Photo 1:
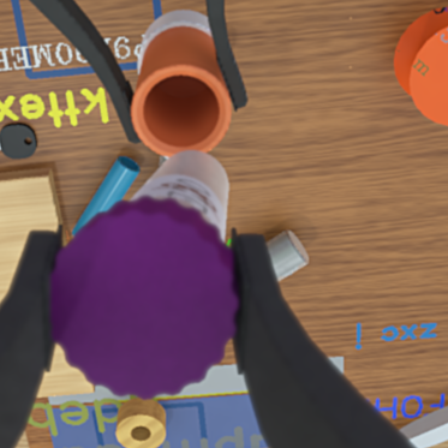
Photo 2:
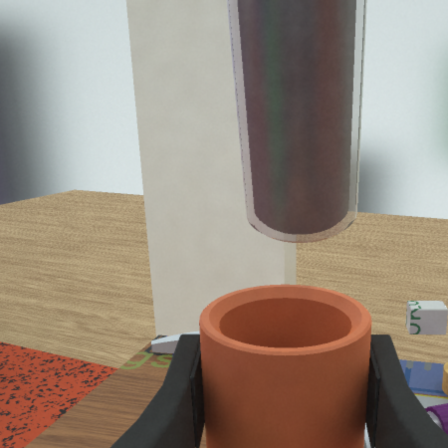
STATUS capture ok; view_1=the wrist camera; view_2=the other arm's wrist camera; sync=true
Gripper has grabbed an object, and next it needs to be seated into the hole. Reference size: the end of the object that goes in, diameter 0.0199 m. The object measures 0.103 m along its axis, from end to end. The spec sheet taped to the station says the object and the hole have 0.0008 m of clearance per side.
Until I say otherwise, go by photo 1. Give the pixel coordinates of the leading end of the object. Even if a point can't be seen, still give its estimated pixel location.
(192, 186)
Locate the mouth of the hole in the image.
(181, 113)
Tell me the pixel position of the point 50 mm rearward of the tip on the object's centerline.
(176, 223)
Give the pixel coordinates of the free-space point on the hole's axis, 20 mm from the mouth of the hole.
(180, 140)
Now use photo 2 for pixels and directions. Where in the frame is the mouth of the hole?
(285, 313)
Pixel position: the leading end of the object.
(301, 215)
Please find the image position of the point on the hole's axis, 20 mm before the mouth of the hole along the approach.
(285, 190)
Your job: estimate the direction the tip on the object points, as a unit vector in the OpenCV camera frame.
[0.03, 0.77, 0.63]
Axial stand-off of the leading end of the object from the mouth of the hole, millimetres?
12 mm
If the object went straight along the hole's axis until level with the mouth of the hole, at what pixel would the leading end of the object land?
(300, 278)
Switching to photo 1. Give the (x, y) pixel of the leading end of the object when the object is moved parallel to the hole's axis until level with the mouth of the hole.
(191, 167)
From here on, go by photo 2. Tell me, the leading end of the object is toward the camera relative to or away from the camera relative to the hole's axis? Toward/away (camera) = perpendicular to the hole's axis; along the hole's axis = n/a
away
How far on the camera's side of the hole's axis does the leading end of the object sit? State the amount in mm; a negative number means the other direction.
-17
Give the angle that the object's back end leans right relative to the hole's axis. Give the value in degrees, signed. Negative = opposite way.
-1.9
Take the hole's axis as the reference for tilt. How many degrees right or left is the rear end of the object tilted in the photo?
1.9° left.
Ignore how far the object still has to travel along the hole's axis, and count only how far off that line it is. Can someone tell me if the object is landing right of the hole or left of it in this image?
It's landing right of it.
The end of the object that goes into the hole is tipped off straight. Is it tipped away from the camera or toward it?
away
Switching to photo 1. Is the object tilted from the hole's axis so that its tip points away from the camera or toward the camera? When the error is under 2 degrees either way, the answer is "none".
away
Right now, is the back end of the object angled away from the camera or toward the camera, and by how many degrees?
Toward the camera, 17.0 degrees
